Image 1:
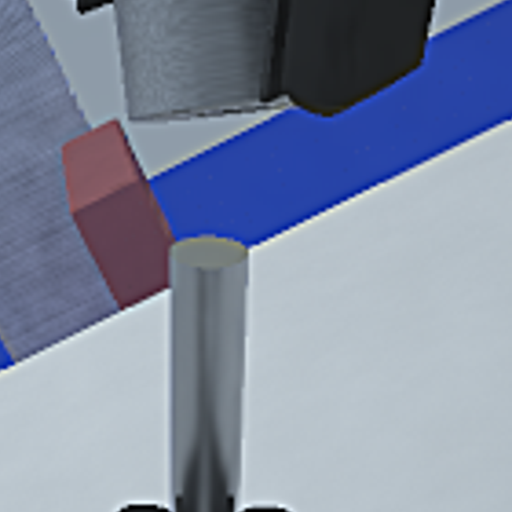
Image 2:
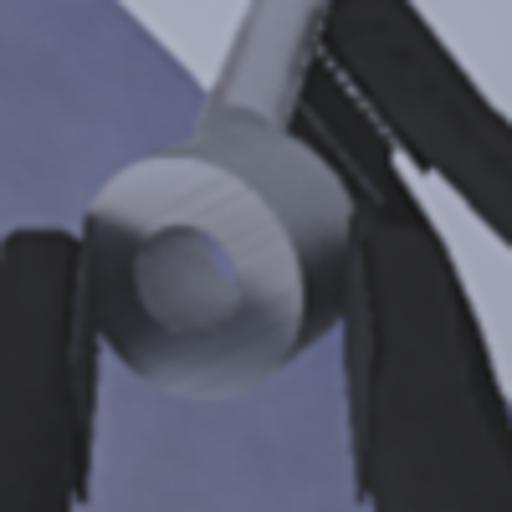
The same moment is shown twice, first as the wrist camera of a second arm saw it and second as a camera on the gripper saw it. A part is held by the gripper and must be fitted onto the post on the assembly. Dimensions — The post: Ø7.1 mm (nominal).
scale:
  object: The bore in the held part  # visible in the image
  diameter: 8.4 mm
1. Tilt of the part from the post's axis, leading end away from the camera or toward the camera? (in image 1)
toward

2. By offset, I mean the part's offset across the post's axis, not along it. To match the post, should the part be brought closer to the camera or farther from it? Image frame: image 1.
Farther

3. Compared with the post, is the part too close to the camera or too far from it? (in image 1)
Too close

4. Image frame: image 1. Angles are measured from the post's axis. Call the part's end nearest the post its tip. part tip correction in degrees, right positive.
-7

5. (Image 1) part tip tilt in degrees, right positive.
7

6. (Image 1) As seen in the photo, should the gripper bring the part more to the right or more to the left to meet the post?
It should bring it more to the left.
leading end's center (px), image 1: (237, 110)
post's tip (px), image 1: (209, 252)
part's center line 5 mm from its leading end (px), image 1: (231, 44)
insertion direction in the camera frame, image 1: [-0.02, 0.80, 0.60]
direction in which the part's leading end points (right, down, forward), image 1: [0.11, 0.95, 0.31]
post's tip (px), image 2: (234, 144)
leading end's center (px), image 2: (254, 240)
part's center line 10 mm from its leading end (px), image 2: (191, 278)
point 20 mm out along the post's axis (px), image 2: (189, 263)
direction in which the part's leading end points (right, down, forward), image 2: [0.44, -0.30, 0.84]
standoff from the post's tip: 13.5 mm
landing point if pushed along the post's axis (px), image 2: (279, 161)
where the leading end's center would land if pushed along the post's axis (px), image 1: (233, 267)
